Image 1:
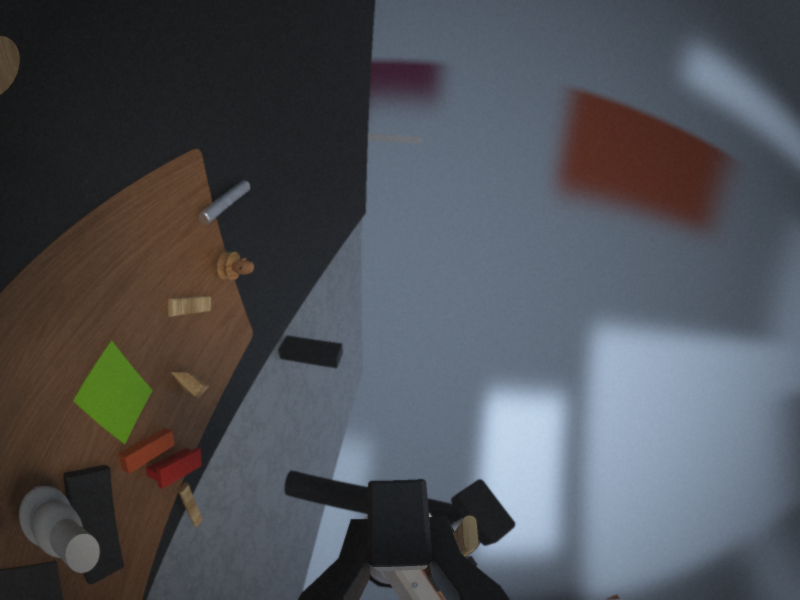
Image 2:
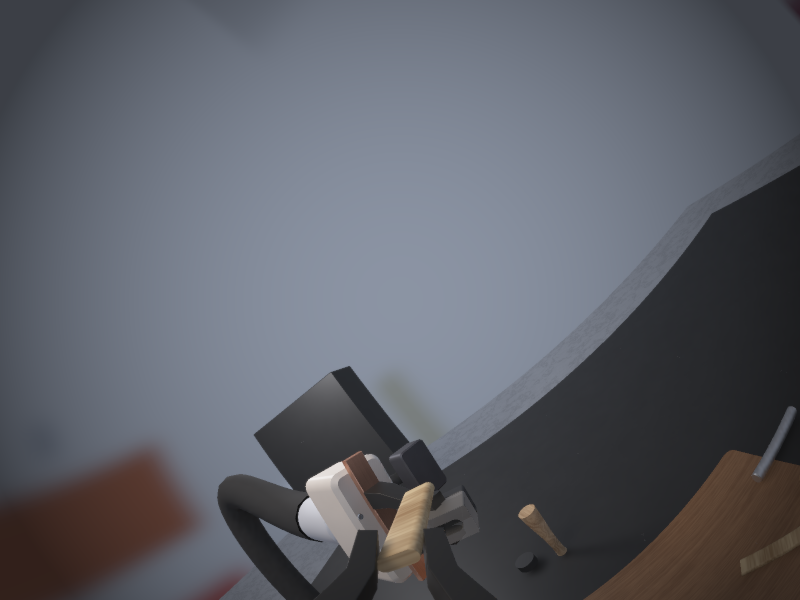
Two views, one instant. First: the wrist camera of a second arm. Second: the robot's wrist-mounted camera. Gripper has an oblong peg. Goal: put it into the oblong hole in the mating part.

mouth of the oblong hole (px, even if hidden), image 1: [399, 536]
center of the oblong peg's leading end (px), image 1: [470, 532]
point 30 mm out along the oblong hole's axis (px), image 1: [399, 545]
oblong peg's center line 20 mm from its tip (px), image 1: [463, 539]
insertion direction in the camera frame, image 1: [-0.01, -0.79, -0.62]
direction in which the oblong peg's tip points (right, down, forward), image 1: [0.00, -0.80, -0.60]
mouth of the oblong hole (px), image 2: [447, 529]
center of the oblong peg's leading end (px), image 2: [419, 492]
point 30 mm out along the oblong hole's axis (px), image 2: [445, 556]
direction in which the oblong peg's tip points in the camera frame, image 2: [0.17, 0.17, 0.97]
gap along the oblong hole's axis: 9 mm
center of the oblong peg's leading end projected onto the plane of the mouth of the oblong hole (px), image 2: [420, 486]
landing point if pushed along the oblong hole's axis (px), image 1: [473, 529]
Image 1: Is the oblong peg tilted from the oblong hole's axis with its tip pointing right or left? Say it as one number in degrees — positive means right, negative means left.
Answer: 0.4
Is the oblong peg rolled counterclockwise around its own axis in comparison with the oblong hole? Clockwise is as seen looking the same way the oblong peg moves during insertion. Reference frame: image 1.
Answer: yes
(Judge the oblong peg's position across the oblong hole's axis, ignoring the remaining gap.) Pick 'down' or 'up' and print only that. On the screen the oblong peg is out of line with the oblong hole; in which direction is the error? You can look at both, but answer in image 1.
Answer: up
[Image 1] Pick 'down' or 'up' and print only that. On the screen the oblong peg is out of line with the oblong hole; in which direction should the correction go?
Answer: down
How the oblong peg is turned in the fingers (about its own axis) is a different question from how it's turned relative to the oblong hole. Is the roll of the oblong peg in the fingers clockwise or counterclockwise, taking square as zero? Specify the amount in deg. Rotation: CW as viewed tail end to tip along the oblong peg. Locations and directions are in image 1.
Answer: 30.0° counterclockwise
